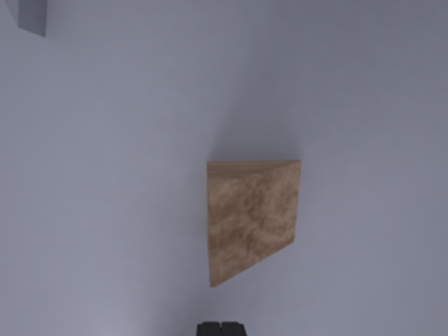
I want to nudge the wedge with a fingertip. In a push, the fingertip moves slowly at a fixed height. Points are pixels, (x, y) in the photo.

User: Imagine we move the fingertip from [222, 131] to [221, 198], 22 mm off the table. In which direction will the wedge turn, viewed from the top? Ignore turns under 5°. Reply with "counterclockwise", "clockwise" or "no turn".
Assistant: counterclockwise
